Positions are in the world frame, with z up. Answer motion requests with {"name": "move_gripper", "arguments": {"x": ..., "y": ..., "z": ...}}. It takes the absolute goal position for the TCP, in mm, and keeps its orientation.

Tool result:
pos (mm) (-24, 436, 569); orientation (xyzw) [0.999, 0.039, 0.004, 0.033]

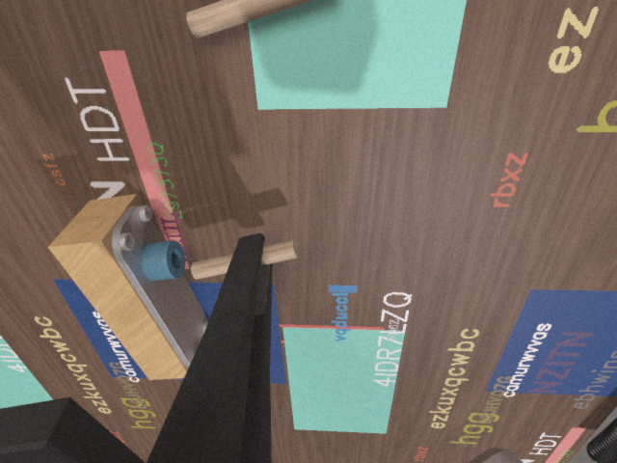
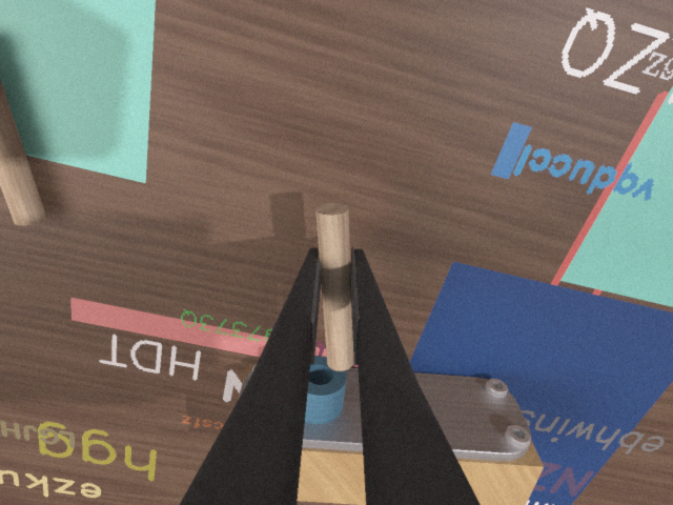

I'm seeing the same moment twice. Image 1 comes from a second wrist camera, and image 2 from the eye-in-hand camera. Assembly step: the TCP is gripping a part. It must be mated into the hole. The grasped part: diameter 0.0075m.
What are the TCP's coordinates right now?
(-24, 436, 569)
